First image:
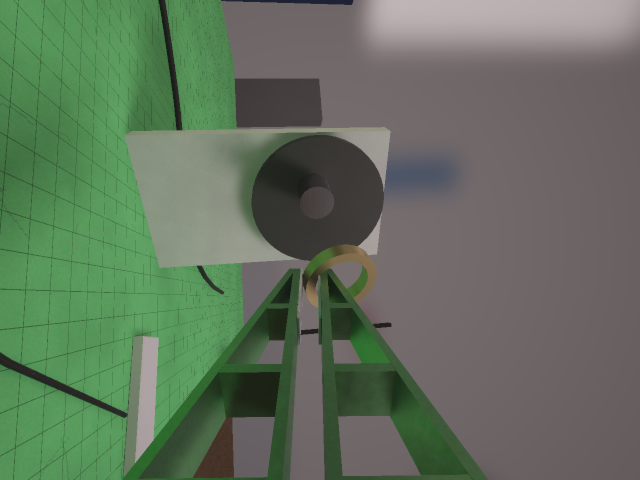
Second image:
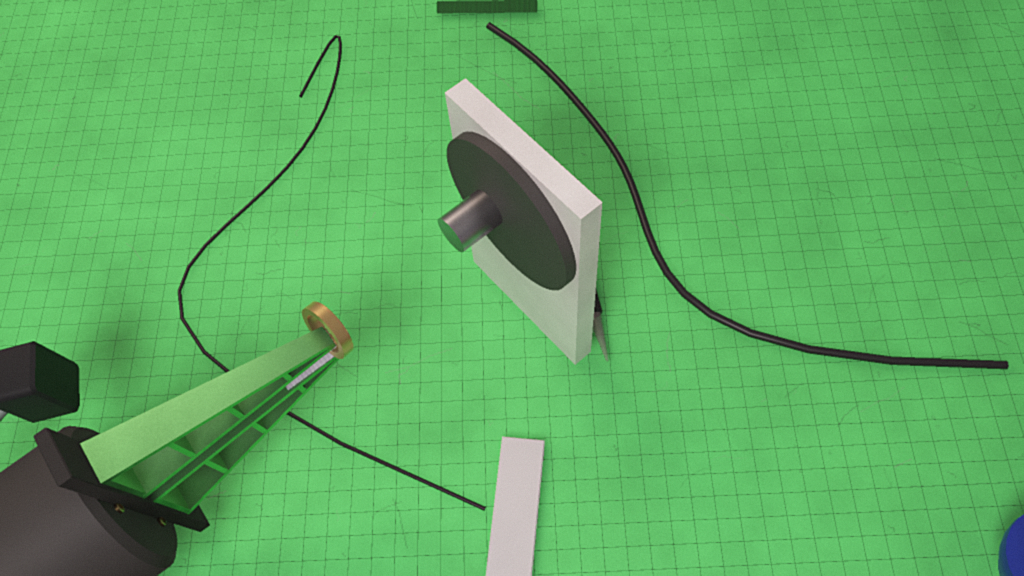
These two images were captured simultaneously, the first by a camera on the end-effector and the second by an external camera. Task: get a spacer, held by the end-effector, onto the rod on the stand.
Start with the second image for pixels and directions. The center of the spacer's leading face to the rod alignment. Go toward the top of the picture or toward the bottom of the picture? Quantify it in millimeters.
0.9 mm up

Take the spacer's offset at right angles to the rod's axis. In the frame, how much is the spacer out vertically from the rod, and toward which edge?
0.9 mm, toward the bottom edge

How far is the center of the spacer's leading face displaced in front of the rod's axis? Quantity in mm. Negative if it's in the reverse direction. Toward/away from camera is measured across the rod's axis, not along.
-0.4

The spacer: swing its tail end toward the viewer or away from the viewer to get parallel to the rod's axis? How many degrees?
11.3 degrees away

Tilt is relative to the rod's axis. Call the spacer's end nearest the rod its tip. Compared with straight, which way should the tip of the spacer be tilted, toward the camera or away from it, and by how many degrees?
Toward the camera, 11.3°
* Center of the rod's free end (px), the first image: (317, 203)
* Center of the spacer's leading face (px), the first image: (337, 273)
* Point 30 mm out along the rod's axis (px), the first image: (325, 228)
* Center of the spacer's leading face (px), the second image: (332, 326)
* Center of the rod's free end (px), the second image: (450, 235)
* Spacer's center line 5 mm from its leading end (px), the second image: (323, 333)
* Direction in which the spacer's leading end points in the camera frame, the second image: [0.68, -0.58, 0.45]
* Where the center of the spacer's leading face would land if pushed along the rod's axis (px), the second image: (451, 237)
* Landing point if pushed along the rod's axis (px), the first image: (315, 204)

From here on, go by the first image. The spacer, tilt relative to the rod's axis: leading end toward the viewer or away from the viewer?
Toward

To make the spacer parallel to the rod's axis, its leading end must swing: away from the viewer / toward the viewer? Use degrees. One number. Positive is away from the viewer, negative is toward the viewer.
8.9
